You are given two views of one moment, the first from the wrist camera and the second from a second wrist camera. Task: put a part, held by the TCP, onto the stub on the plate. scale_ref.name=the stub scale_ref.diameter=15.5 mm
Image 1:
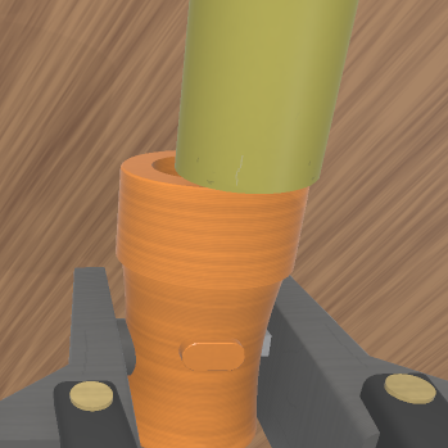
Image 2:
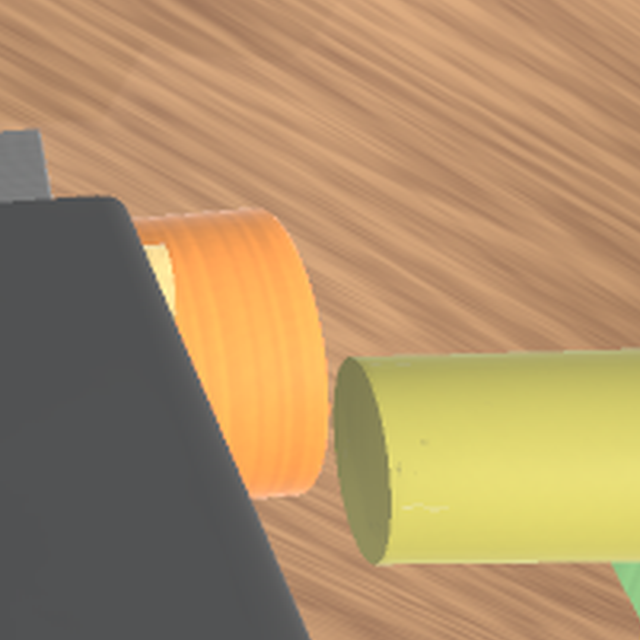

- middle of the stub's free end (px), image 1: [245, 168]
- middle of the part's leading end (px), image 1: [212, 166]
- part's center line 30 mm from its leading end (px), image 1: [188, 362]
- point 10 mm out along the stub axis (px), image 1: [233, 248]
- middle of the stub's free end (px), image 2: [359, 458]
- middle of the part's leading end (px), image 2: [275, 347]
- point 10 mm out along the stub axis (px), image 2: [228, 460]
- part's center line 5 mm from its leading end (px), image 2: [218, 352]
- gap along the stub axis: 4.0 mm
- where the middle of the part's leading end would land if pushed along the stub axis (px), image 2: [323, 346]
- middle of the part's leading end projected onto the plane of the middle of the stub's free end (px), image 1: [216, 136]
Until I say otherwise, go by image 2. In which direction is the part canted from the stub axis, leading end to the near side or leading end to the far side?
far side
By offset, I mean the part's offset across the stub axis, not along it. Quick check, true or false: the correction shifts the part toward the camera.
True
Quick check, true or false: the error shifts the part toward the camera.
False
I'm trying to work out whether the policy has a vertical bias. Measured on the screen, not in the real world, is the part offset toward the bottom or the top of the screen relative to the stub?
Top
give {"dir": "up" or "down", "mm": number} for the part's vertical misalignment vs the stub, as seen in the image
{"dir": "up", "mm": 9.0}
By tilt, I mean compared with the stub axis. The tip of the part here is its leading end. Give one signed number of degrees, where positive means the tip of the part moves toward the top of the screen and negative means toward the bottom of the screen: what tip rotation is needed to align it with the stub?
-4
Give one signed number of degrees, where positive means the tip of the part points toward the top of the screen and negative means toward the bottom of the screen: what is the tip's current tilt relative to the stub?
4
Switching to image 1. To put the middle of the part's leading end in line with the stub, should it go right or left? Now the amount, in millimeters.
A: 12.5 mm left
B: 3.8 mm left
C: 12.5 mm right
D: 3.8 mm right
D
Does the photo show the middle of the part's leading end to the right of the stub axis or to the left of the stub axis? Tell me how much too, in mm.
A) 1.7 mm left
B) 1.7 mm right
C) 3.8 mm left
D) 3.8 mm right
C
